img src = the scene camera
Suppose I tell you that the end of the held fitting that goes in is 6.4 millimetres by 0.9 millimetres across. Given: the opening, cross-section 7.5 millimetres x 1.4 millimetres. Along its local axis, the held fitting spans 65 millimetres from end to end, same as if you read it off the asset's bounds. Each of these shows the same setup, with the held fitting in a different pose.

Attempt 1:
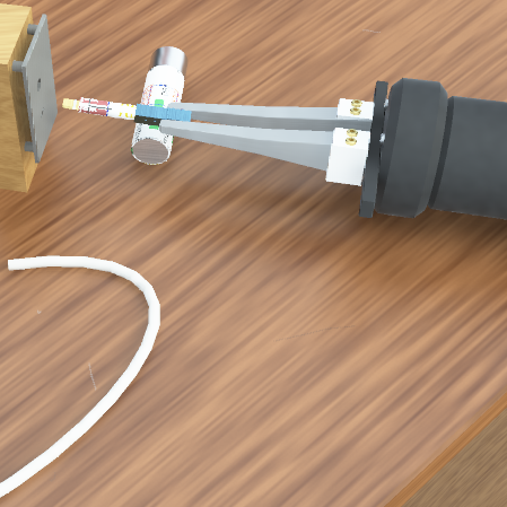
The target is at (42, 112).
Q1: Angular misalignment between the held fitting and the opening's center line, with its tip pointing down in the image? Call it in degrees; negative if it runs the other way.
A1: -1
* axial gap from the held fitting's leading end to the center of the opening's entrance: 8.5 mm

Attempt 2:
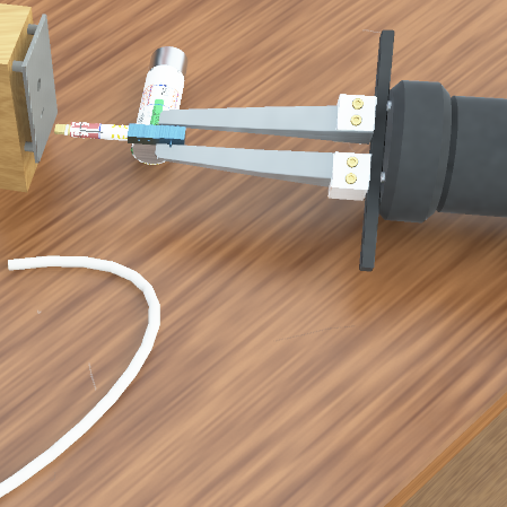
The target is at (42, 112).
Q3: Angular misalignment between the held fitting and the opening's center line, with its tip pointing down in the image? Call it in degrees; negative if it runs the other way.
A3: 4
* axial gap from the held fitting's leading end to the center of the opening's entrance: 9.0 mm

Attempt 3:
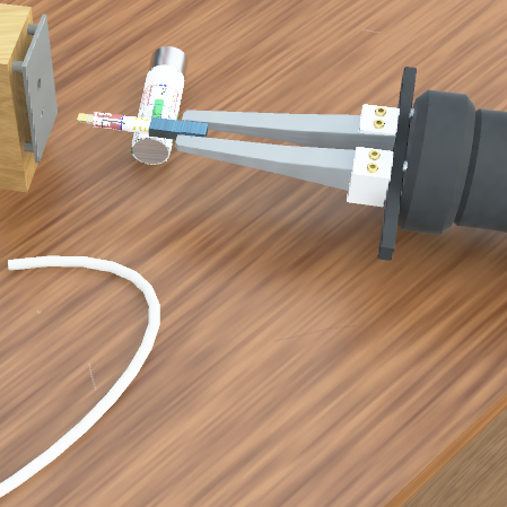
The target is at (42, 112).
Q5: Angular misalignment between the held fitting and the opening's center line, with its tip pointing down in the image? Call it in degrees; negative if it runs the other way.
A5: 0
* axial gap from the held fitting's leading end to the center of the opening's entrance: 18.6 mm

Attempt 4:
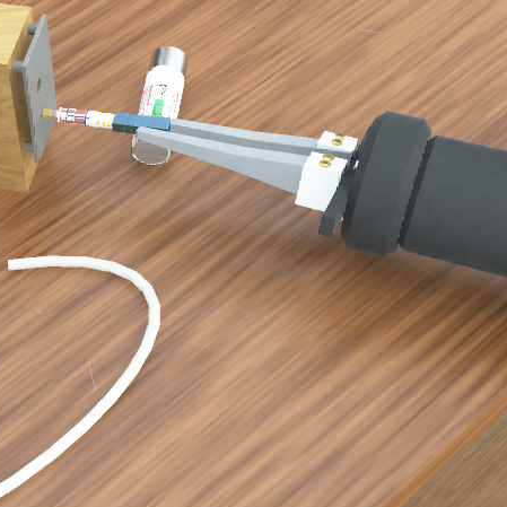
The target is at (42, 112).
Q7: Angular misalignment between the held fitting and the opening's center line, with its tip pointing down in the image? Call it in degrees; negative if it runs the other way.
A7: 0
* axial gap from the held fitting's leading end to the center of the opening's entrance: 0.2 mm

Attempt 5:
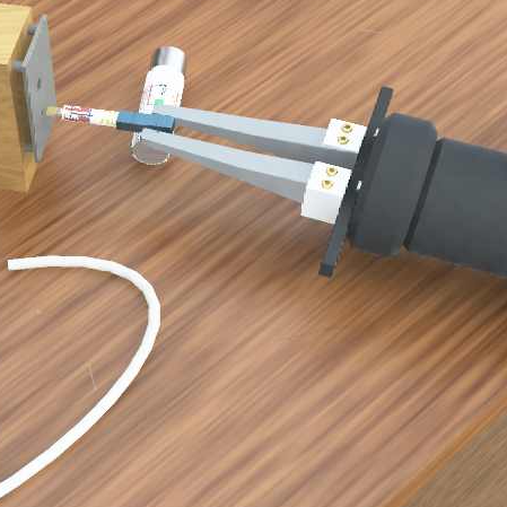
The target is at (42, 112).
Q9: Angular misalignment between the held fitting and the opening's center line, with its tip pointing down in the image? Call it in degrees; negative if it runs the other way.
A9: 0
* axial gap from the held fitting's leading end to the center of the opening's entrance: 2.6 mm

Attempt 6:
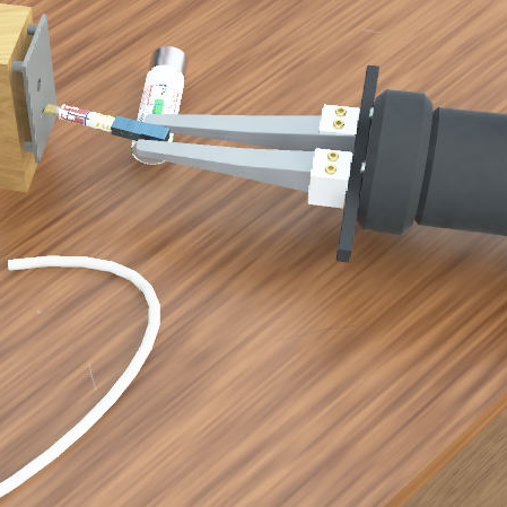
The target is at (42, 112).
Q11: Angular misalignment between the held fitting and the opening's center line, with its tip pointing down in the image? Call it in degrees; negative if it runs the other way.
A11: -6
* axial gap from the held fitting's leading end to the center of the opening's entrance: 1.4 mm

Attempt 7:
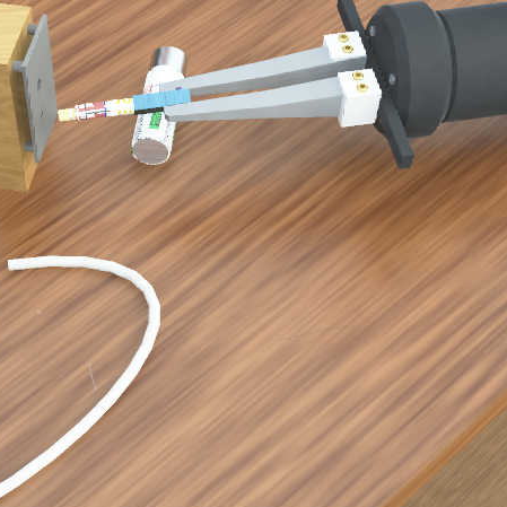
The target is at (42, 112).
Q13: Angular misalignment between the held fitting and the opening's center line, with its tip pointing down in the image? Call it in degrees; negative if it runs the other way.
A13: 15
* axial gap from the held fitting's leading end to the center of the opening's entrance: 11.5 mm
